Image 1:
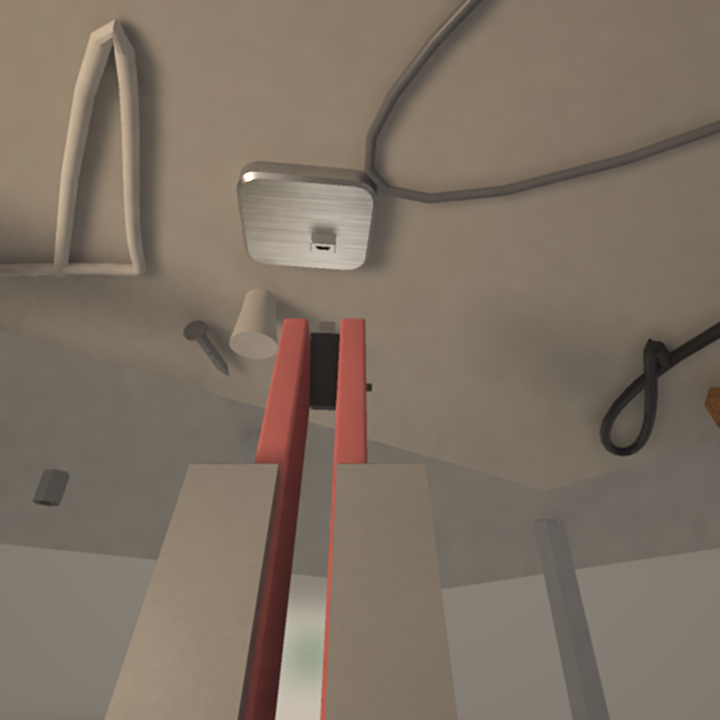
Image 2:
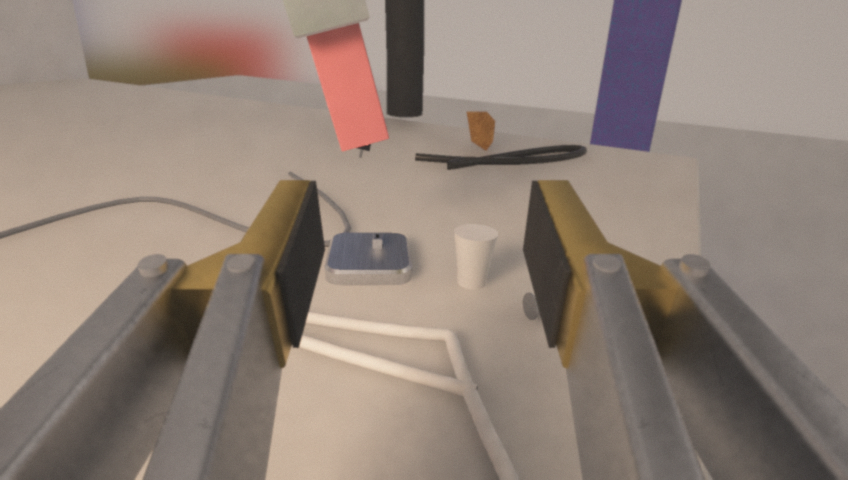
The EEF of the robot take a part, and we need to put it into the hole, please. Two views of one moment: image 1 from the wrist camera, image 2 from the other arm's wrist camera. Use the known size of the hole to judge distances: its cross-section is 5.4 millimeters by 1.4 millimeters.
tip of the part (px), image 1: [327, 322]
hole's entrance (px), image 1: [323, 248]
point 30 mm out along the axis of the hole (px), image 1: [319, 311]
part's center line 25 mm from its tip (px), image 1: [323, 401]
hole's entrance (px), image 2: [377, 236]
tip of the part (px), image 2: [360, 157]
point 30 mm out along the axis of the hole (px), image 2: [377, 180]
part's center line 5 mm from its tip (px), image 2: [362, 147]
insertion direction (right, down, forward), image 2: [-0.04, 0.92, 0.40]
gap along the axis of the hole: 41.0 mm
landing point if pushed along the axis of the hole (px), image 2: [361, 233]
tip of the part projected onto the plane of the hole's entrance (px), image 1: [332, 230]
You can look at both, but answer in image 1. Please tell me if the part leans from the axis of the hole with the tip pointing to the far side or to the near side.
near side
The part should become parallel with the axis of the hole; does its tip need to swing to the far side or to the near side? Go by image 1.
far side
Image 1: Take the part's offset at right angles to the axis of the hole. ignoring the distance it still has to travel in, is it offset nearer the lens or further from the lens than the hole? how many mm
nearer the lens, 8.6 mm
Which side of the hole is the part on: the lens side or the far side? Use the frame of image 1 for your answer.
the lens side
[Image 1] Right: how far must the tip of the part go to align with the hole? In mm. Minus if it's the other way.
-2.9
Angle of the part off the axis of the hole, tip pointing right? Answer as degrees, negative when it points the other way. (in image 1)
0
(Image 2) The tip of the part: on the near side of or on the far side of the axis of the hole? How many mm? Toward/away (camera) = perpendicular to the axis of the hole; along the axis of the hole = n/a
far side, 3.2 mm
